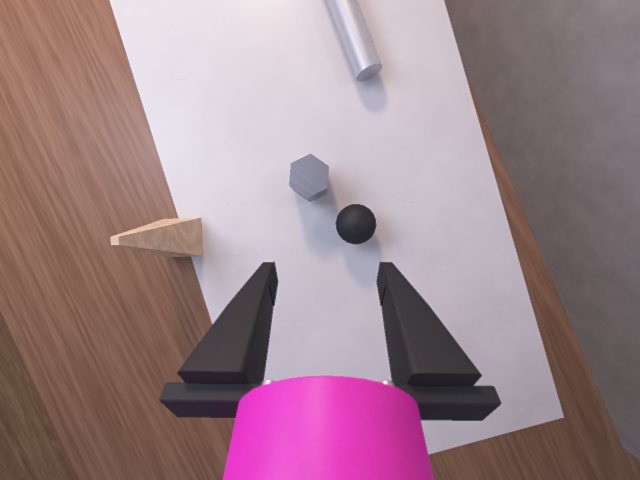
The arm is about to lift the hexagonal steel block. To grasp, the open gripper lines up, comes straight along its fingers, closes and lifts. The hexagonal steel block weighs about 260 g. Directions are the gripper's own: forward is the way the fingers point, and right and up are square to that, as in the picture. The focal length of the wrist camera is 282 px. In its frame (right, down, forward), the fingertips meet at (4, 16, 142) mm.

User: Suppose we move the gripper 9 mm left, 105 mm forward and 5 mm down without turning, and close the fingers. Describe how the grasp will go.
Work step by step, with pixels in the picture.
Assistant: Open fingertips: (283, 176) and (347, 176)
Their height above the table: 49 mm
Way in: clear.
Between the pads: nothing. They close 9 mm short of it.
Answer: The fingers miss it, and close on air.
